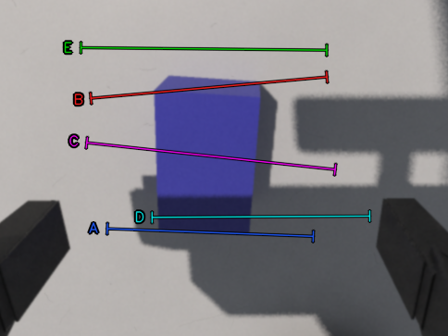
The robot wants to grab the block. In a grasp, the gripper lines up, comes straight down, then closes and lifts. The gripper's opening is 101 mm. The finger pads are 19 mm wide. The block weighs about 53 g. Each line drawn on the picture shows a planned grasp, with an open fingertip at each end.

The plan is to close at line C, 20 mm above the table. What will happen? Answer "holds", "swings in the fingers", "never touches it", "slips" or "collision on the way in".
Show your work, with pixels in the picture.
Open fingertips: [86, 142] and [335, 169]
Way in: clear.
The fingers overlap it by 4 mm from their tips.
Width at the pads: 39 mm
Once gripped, the pads press on it head-on.
Weight: about 53 g
Center of mass: [209, 155], 4 mm horizontally from the middle of where it's gripped
The pads can hold that.
Answer: holds
